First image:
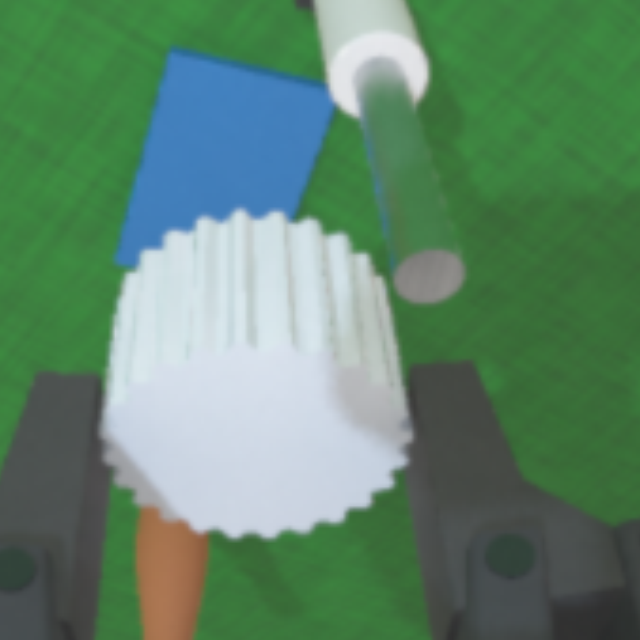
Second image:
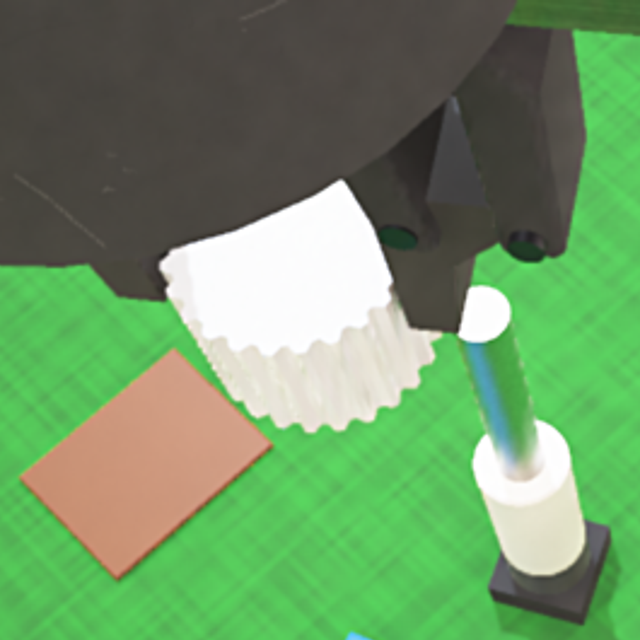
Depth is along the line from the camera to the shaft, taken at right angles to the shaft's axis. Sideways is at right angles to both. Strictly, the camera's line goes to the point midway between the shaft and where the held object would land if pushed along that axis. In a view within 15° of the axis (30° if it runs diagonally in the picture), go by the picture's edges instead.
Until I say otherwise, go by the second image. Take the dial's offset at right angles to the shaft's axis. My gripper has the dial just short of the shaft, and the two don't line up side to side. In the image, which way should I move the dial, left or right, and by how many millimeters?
Right, 21.4 mm
